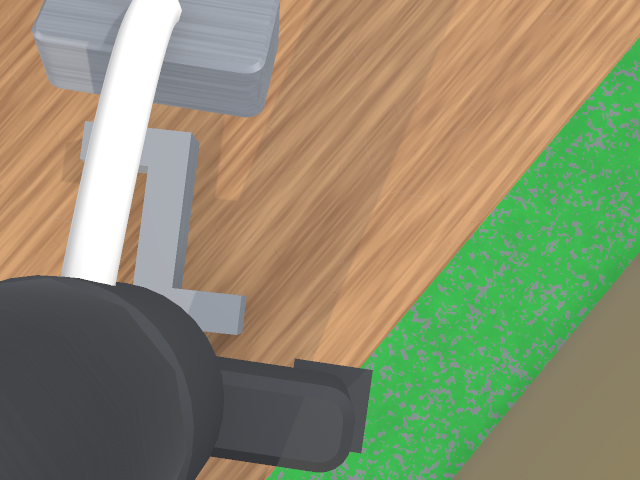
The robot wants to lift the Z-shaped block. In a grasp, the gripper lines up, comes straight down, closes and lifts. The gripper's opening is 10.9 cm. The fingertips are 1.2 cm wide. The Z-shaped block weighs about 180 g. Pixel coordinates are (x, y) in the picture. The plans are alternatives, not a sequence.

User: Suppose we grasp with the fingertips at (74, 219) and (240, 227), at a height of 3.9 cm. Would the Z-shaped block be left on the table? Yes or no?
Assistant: Yes

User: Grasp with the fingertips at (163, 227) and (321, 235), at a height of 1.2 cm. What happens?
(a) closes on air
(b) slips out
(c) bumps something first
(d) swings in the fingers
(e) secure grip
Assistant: c

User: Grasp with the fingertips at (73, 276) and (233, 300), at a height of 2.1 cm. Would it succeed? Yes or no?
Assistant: No

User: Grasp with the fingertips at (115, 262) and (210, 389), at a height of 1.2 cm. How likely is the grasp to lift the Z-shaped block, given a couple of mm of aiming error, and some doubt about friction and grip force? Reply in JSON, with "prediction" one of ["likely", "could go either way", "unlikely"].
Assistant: {"prediction": "unlikely"}

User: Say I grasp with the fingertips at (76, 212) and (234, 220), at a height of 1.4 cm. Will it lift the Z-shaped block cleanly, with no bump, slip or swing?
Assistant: Yes

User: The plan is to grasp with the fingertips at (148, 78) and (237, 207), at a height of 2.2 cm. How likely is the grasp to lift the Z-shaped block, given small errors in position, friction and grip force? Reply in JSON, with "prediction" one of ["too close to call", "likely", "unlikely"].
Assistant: {"prediction": "unlikely"}

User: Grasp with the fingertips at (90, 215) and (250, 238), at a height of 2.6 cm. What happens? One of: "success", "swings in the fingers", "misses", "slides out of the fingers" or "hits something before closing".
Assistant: success

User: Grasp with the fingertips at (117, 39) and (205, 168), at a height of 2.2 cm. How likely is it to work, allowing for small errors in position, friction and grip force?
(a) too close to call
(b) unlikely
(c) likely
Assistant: b

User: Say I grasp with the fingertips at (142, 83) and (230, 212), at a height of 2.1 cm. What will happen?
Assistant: It slips out as the fingers close.
